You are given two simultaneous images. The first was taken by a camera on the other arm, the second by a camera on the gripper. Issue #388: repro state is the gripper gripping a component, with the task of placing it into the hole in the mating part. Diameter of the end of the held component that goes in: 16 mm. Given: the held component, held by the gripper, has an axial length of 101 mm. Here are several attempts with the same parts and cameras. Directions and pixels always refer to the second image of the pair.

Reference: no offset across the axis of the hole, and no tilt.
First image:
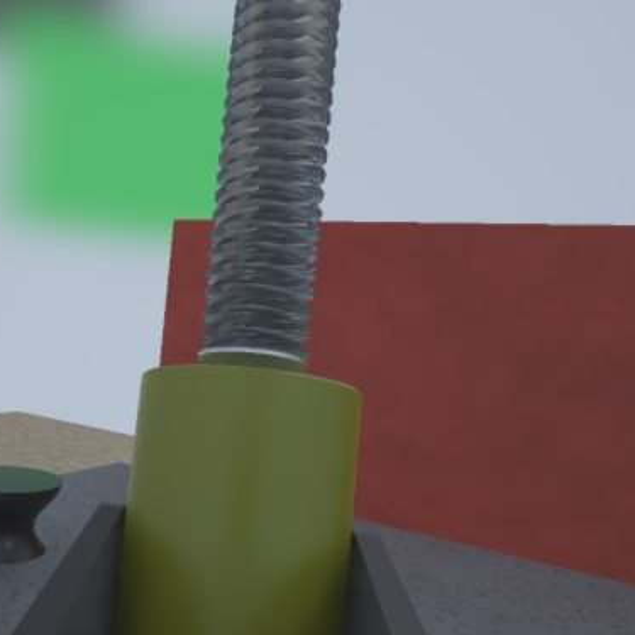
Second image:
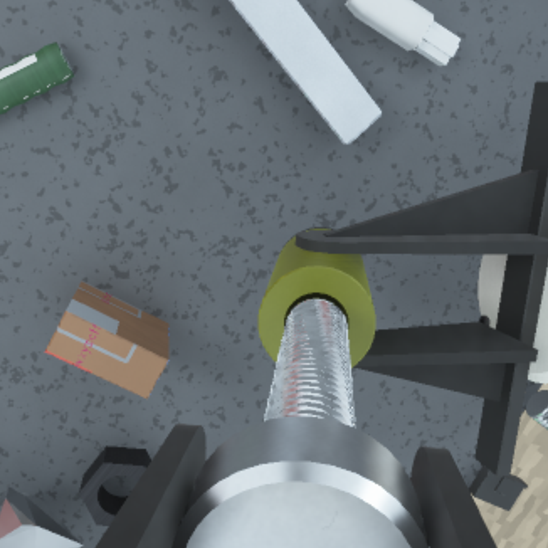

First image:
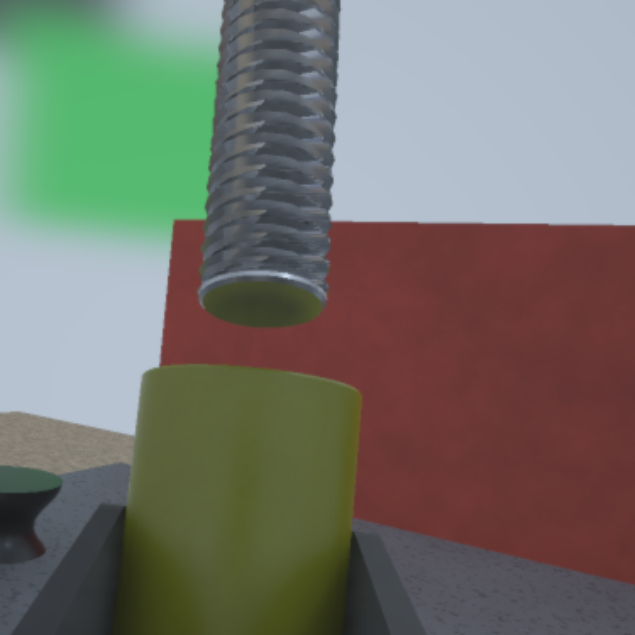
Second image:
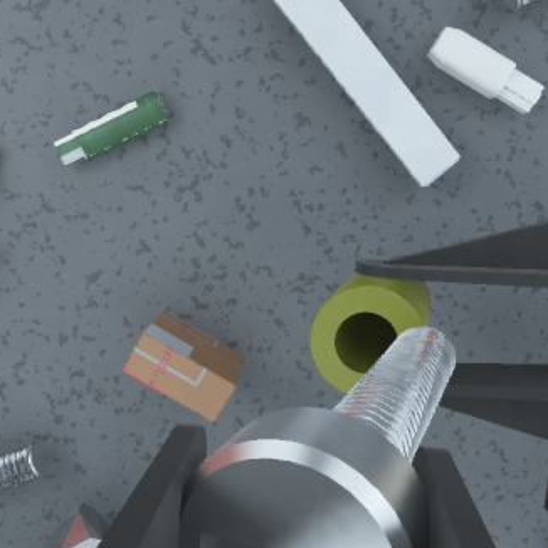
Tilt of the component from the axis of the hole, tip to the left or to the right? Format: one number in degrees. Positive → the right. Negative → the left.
+7
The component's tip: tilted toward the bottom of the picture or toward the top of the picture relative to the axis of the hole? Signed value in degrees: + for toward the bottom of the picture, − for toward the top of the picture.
-1
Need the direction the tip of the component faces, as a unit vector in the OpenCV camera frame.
[0.38, -0.20, 0.90]

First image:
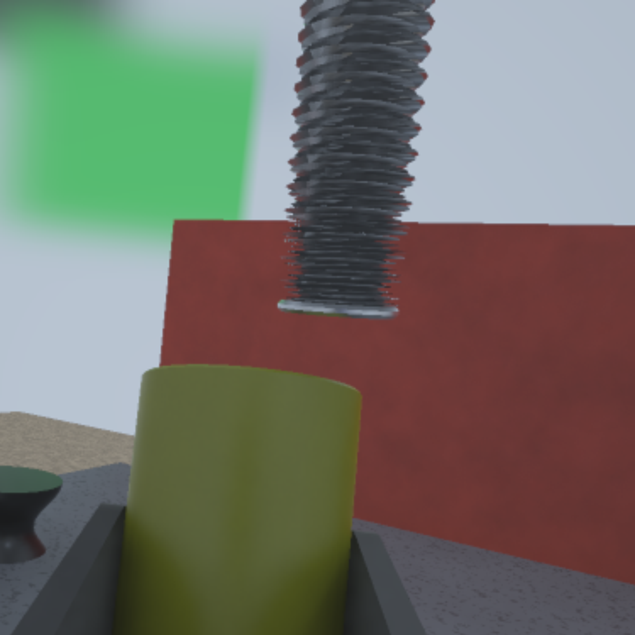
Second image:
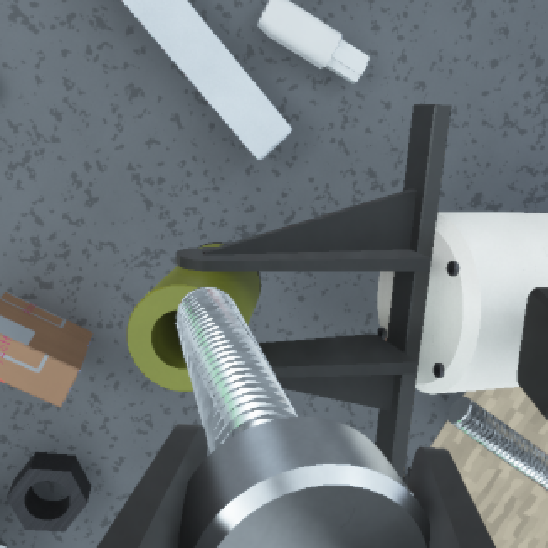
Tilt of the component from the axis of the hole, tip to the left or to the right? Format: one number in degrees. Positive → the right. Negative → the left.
-17
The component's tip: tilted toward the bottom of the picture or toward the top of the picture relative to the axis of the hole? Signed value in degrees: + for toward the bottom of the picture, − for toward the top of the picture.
-2
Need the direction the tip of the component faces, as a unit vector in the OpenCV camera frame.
[-0.20, -0.32, 0.93]
